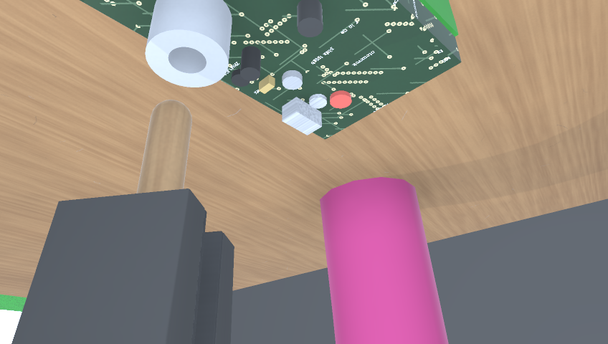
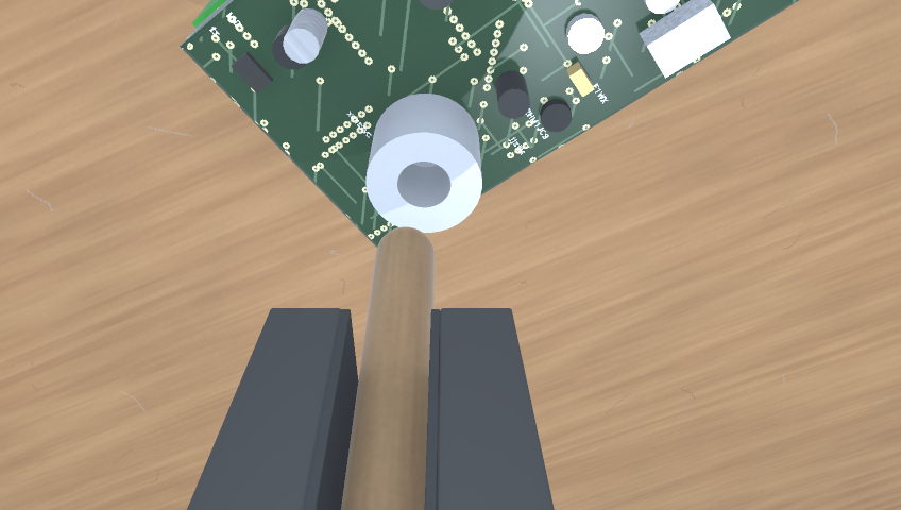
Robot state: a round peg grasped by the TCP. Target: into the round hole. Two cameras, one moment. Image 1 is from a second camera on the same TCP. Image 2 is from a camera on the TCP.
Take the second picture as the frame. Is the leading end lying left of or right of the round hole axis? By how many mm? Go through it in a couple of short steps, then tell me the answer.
Leading end at (406, 239), round hole at (424, 185)
Gap along the axis ≈ 13.9 mm
Pushed straight in, it lands at (411, 188)
Its miss has a component of 12.8 px left
Scale that way ≈ 6.41 px/mm
Offset = 12.8 / 6.41 = 2.0 mm
Answer: left, 2.0 mm
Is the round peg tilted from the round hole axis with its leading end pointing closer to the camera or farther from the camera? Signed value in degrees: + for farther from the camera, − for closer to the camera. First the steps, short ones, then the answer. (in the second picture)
If it were straight, the round peg would be seen about 35° from end-on
It's seen about 36° from end-on
Its rear end leans 36 - 35 = 1° farther from the camera, so its leading end points closer to the camera
Answer: -1
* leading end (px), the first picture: (174, 104)
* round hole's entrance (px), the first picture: (187, 60)
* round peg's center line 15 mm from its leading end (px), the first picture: (164, 166)
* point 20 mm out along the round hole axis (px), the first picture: (176, 133)
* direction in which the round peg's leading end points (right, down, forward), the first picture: [-0.02, -0.86, 0.51]
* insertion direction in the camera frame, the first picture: [-0.02, -0.86, 0.51]
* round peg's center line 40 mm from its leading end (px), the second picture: (387, 483)
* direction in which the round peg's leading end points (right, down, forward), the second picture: [0.00, -0.60, 0.80]
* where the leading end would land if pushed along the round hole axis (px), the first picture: (181, 54)
